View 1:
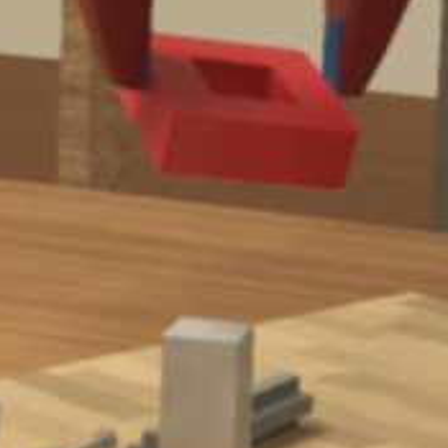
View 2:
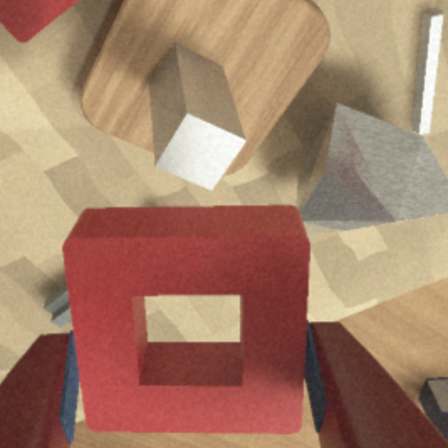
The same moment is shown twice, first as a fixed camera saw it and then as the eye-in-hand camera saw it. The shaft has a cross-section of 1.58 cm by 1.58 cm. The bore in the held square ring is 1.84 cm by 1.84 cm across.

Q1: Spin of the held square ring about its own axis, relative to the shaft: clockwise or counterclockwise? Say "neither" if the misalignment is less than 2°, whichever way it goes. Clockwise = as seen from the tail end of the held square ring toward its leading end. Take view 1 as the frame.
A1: counterclockwise
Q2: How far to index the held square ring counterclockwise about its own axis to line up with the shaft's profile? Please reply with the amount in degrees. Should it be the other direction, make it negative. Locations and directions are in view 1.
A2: -31
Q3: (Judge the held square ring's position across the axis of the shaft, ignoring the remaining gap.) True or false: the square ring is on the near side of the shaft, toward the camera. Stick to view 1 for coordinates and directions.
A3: False
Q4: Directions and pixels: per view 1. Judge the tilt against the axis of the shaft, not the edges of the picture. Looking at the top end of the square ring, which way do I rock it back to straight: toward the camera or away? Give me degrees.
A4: Away from the camera, 13°
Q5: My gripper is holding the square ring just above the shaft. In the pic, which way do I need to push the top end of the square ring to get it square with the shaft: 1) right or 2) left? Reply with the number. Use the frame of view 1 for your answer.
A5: 2
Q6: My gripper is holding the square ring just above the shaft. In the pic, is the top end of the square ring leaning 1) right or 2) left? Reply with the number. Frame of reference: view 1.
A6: 1
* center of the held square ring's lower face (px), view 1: (227, 138)
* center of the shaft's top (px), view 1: (209, 329)
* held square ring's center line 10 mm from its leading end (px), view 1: (239, 95)
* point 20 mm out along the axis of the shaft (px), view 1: (212, 234)
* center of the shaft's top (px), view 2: (200, 153)
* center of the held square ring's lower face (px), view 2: (192, 301)
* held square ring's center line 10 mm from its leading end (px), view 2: (189, 331)
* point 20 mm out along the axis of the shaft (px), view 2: (209, 206)
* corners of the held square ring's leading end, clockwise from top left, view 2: (79, 207), (300, 203), (293, 386), (100, 385)
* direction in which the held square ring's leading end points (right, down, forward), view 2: [0.06, -0.39, 0.92]
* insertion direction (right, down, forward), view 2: [-0.08, -0.63, 0.77]
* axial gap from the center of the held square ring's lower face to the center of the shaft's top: 38 mm
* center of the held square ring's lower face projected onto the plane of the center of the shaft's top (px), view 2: (178, 186)
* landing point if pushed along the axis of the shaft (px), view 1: (221, 317)
